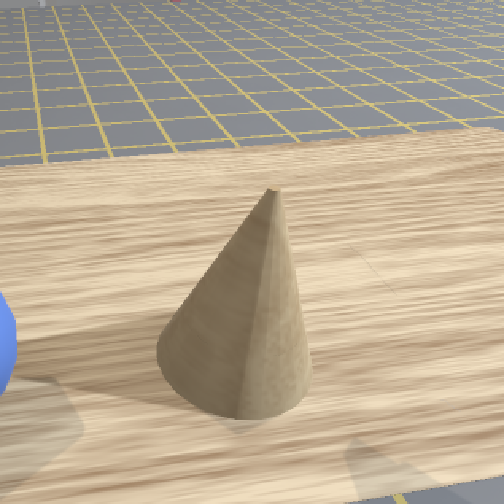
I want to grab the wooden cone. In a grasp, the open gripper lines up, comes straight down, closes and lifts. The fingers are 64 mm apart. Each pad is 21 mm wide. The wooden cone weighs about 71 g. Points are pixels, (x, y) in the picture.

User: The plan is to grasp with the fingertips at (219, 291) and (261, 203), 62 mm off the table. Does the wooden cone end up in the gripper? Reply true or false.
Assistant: true
